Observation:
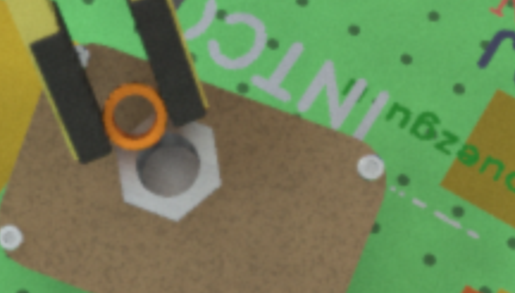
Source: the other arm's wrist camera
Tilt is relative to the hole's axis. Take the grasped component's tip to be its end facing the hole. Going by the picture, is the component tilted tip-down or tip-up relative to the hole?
tip-up

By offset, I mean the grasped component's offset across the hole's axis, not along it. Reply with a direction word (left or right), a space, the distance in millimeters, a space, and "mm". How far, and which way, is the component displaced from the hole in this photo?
left 7 mm

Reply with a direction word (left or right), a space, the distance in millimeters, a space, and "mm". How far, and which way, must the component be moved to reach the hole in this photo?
right 7 mm

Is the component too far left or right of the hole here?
left

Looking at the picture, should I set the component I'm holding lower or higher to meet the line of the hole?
lower

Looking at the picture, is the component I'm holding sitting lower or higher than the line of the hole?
higher

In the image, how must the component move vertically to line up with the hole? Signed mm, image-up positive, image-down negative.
-11 mm

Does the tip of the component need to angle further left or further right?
Further right
